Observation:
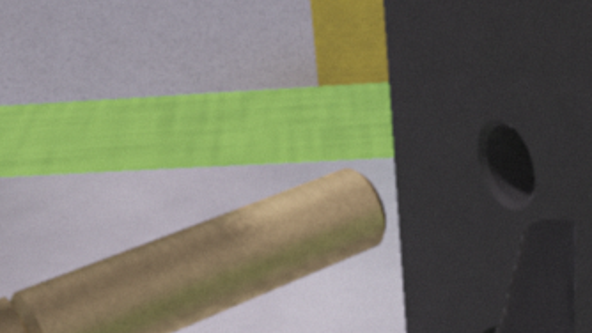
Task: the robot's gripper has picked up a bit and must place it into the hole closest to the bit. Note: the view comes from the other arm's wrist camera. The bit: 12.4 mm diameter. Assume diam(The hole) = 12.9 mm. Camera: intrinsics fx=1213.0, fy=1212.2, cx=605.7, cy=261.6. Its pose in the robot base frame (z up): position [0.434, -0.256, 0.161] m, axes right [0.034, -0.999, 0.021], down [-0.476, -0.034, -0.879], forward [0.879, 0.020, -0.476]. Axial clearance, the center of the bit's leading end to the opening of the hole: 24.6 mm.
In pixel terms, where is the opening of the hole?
[505, 165]
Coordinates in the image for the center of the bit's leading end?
[367, 204]
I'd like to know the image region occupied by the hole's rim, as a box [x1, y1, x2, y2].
[481, 125, 530, 203]
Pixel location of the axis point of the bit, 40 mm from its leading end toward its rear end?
[104, 309]
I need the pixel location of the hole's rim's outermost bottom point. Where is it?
[518, 203]
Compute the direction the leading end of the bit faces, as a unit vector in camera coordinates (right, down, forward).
[0.74, -0.37, 0.57]
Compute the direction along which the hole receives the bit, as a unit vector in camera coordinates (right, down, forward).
[0.74, -0.31, 0.60]
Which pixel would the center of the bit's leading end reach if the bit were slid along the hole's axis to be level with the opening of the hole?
[500, 162]
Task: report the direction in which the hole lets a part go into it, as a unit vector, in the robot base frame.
[0.69, -0.72, 0.00]
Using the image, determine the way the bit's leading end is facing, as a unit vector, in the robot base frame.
[0.70, -0.71, 0.07]
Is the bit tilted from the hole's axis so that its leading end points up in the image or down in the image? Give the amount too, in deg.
up, 4 deg
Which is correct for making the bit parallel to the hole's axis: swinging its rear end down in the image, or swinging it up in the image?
up
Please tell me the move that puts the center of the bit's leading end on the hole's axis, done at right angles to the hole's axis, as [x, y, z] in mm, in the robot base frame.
[-1.0, -1.0, 0.0]
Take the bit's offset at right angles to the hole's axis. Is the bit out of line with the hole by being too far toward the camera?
No
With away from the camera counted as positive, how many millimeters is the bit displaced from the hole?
1.2 mm
